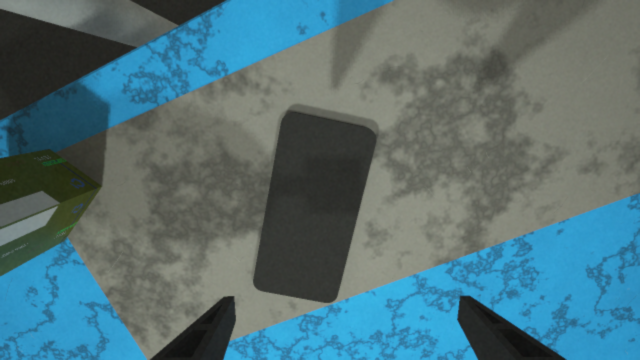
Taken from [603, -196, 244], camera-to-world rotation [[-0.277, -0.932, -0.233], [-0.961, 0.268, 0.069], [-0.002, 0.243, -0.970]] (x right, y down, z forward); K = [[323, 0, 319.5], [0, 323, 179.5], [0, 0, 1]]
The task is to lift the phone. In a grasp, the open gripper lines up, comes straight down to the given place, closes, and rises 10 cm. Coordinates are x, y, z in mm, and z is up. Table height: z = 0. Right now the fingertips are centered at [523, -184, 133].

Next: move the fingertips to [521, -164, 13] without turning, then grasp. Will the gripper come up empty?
Yes.
